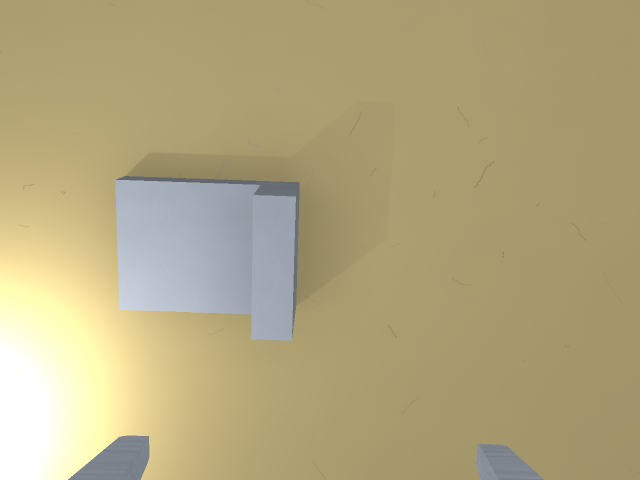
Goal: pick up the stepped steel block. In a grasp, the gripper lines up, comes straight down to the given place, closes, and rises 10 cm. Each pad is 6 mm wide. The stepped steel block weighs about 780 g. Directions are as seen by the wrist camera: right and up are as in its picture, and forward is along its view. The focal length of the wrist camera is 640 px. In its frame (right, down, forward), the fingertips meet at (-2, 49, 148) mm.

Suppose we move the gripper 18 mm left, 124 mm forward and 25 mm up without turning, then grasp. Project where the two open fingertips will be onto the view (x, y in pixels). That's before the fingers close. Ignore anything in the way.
(184, 294) and (363, 298)

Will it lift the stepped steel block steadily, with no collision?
Yes
